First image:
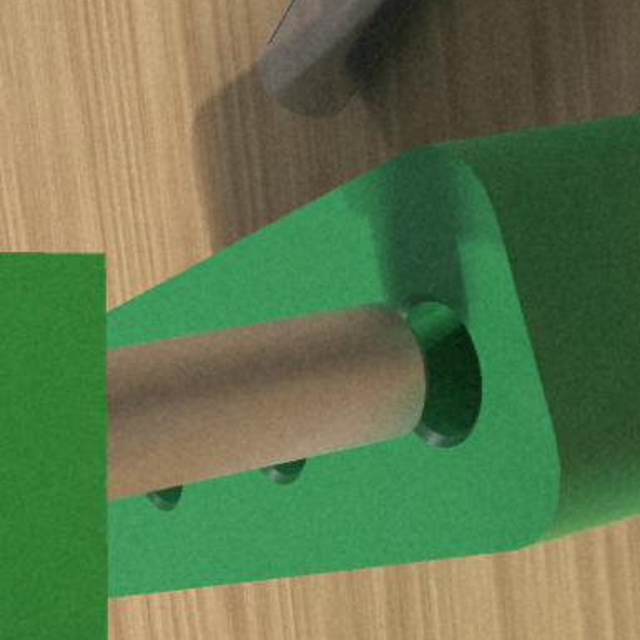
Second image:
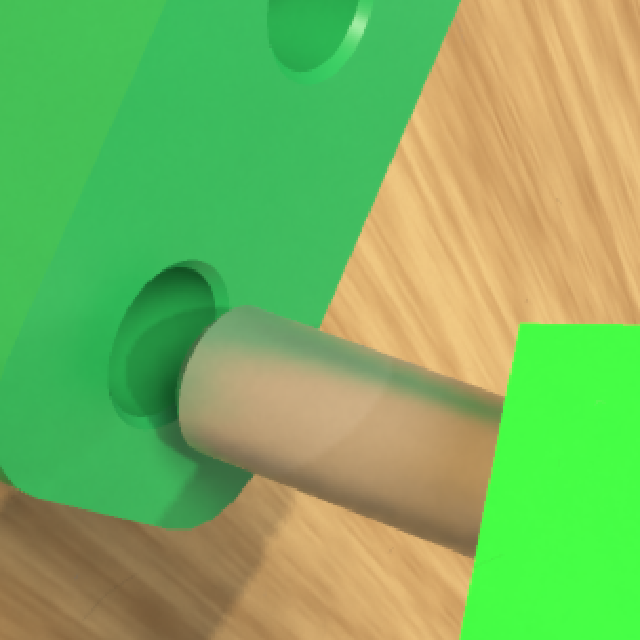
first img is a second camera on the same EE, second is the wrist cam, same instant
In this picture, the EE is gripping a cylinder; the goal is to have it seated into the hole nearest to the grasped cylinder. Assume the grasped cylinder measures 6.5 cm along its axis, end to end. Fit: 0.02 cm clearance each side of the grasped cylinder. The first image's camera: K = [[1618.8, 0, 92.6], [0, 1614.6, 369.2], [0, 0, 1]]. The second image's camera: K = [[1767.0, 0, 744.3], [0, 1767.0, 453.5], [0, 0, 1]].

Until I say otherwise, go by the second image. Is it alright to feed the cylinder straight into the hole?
Not yet. Move the cylinder 0.9 mm up in the image and 1.1 mm closer to the camera. Then guide it straight in.
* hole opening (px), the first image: (431, 371)
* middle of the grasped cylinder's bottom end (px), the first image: (396, 367)
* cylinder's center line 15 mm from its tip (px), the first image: (264, 393)
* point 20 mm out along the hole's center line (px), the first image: (261, 409)
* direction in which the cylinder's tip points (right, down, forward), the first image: [0.91, -0.17, 0.38]
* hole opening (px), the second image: (171, 345)
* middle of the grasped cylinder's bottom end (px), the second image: (215, 374)
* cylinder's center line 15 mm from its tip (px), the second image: (360, 429)
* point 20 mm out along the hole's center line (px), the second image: (360, 422)
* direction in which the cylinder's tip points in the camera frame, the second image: [-0.91, -0.32, 0.27]
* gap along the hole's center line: 4.6 mm
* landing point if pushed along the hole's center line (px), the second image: (174, 357)
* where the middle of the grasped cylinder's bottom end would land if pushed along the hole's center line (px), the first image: (433, 359)
